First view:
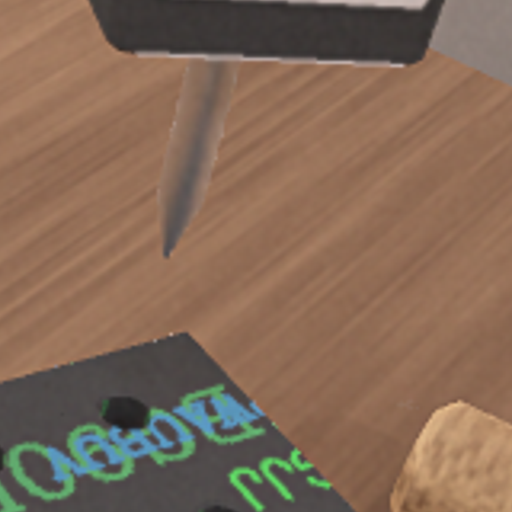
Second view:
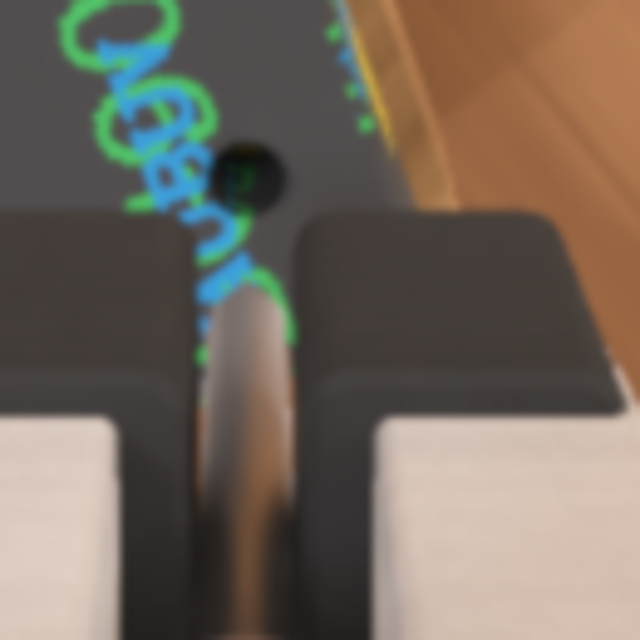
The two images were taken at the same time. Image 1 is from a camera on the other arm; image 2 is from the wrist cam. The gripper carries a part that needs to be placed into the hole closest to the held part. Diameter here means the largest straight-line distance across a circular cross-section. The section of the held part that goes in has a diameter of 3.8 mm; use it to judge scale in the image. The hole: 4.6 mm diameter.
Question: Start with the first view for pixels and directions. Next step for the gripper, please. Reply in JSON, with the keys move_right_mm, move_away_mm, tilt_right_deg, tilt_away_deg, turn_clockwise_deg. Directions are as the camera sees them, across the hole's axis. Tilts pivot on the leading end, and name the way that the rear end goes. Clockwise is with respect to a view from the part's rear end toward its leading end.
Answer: {"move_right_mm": 0.0, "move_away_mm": 0.0, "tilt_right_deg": 0, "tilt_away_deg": 0, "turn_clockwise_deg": 0}
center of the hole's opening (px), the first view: (126, 410)
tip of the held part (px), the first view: (165, 255)
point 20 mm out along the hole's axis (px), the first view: (173, 222)
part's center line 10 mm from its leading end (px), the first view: (192, 149)
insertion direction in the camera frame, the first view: [-0.17, 0.70, 0.70]
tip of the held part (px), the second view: (247, 285)
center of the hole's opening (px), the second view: (246, 181)
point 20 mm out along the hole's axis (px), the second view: (246, 307)
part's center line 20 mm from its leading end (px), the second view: (246, 451)
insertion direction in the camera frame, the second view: [0.00, -0.17, 0.98]
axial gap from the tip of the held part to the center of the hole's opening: 1.68 cm
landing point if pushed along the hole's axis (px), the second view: (247, 182)
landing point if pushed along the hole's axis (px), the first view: (126, 410)
